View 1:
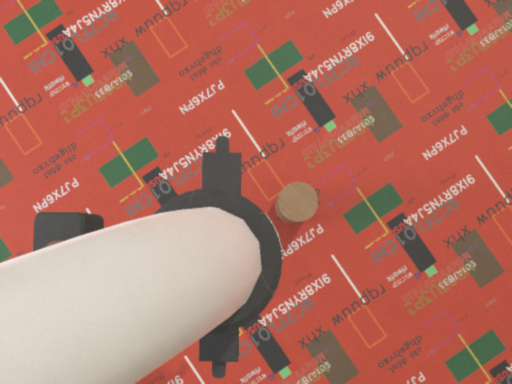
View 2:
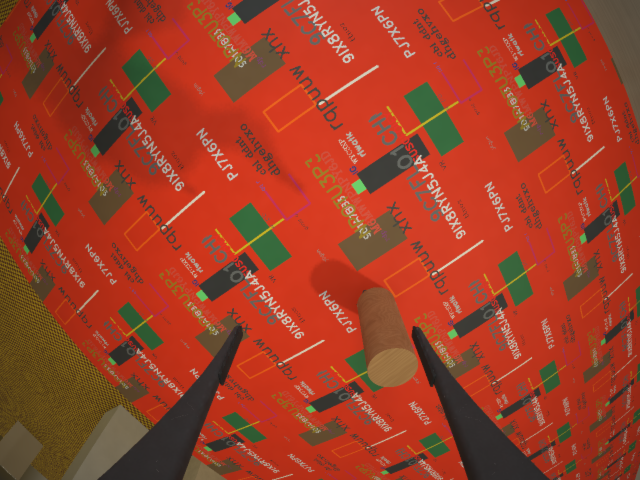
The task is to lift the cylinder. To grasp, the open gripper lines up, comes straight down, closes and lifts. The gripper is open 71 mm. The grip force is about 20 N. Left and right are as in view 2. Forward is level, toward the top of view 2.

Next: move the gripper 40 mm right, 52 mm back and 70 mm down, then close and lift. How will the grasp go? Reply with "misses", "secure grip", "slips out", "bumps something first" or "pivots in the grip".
secure grip

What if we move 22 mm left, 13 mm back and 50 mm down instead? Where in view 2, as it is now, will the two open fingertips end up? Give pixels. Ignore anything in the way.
(228, 300) and (351, 303)

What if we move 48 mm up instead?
(208, 413) and (444, 415)

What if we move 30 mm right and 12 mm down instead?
(315, 318) and (467, 314)

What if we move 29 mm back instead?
(250, 381) and (403, 382)

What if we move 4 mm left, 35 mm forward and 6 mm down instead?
(229, 246) and (409, 247)

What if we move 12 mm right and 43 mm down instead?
(283, 287) and (415, 286)

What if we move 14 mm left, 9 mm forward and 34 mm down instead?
(230, 277) and (371, 278)

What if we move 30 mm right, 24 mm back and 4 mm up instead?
(314, 382) and (468, 374)
